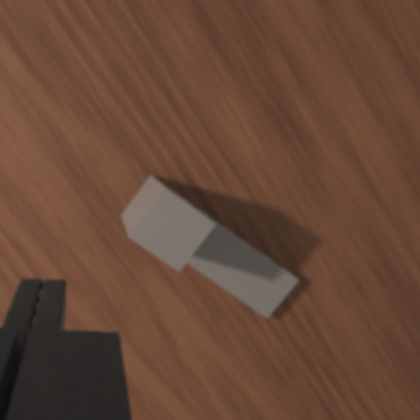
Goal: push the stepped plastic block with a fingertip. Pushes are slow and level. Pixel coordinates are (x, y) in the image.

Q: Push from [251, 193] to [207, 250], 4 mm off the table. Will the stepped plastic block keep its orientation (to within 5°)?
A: No
